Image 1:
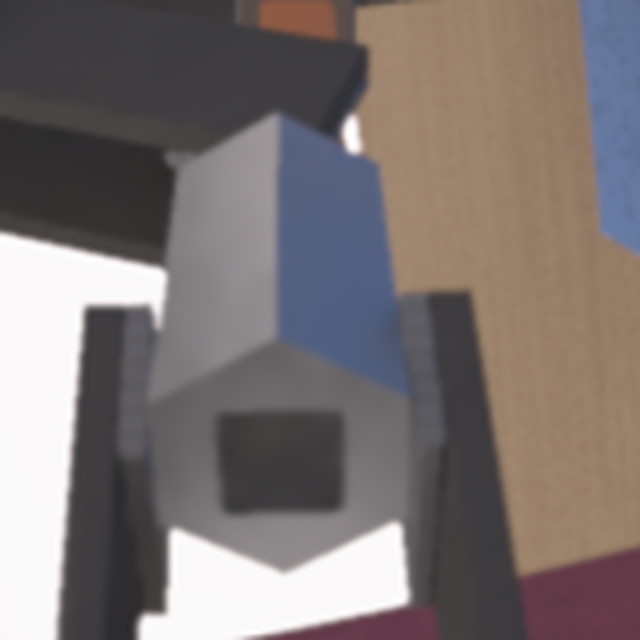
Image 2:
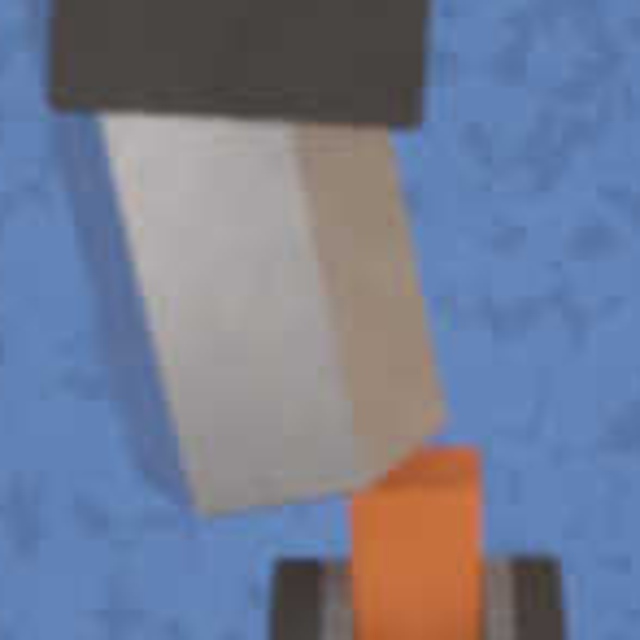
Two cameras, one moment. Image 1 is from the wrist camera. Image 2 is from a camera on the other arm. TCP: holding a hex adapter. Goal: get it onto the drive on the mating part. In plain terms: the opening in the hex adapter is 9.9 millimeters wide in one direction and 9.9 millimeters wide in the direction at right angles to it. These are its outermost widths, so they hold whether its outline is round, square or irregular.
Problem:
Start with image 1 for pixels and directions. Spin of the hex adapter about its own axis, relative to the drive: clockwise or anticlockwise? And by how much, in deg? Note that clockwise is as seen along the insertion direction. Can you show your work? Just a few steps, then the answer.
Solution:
Across its leading end, its midline runs from [182, 218] to [378, 213]
Matched to the drive, that would run from [182, 218] to [378, 213]
So it's rolled about 0°
Answer: 0°

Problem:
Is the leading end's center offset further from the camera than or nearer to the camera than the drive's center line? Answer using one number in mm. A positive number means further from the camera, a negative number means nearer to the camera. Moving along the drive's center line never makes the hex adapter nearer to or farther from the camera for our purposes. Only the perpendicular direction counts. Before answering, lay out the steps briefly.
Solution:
Image 1: leading end at [280, 216], drive at [311, 269]
Image 2: leading end at [291, 455], drive at [414, 467]
Let g be the gap along the axis, d the offset away from image 1's camera, and s the offset to the right in image 1
s ≈ -2.9 mm
In image 1 it looks -5.5 mm out along the axis: 0.63 g + 0.78 d + 0.01 s = -5.5
In image 2 it looks 1.0 mm out along the axis: 0.94 g + 0.01 d + 0.34 s = 1.0
Solving: g = 2.2 mm, d = -8.8 mm
Answer: -8.8

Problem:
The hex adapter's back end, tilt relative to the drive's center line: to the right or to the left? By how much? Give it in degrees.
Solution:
Left, 1°

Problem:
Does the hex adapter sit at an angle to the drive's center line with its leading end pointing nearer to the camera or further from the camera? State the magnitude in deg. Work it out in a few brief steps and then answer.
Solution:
Leading end at [280, 216]
30 mm back along its center line: [280, 378]
If it were straight, that would be at [289, 428]
The difference has a component of 45.9 px nearer to the camera
At about 8.5 px/mm, that's 45.9 / 8.5 = 5.4 mm
Its back end leans asin(5.4 / 30) = 10° that way, so its leading end points further from the camera
Answer: Further, 10°
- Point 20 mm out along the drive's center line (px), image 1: [320, 402]
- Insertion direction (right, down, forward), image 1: [-0.05, -0.55, 0.83]
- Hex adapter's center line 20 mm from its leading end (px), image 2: [230, 184]
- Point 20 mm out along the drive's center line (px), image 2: [411, 198]
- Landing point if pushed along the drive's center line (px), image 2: [292, 483]
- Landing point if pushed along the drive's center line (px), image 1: [280, 203]

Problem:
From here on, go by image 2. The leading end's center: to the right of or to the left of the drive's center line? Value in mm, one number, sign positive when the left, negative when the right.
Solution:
8.9

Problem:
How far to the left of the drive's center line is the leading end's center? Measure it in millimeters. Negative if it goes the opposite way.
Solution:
8.9

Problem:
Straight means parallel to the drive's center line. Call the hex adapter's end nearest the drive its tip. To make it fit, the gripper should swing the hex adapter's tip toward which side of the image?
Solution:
Left

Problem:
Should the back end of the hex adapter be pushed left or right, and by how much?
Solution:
Right, 10°

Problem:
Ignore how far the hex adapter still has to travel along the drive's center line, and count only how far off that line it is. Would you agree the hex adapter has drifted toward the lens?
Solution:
Yes

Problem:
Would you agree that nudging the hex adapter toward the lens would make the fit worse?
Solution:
Yes
